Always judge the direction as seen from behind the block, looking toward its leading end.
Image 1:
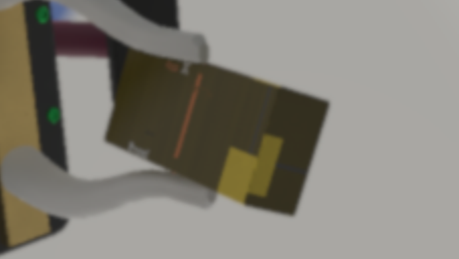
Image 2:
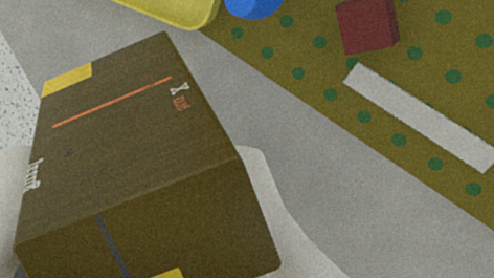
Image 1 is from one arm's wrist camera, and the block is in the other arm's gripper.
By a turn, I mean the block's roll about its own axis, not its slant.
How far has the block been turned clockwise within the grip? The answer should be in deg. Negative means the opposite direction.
-24
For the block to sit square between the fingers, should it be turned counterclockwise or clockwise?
clockwise
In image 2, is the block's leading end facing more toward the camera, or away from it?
away
